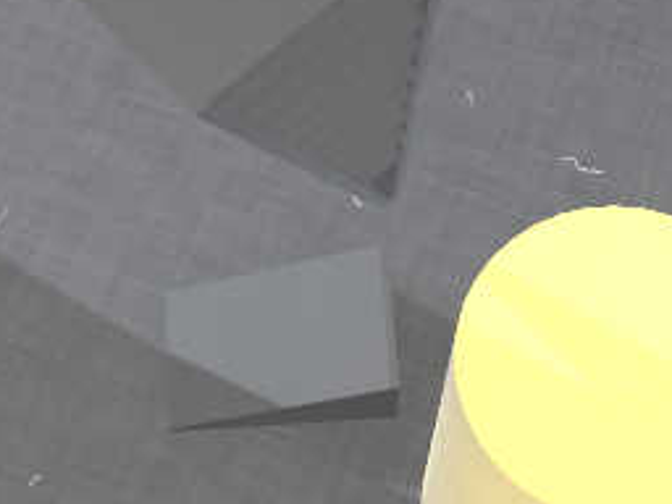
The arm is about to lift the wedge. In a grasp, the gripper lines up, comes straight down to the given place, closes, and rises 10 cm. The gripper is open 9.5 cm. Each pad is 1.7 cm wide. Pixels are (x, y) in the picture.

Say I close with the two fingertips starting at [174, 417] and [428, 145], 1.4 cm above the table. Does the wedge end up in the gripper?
No
